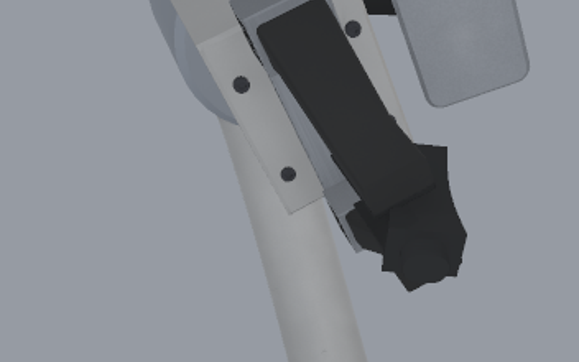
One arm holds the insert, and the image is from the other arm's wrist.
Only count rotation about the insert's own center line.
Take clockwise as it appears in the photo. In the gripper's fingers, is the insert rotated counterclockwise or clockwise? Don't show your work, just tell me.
clockwise
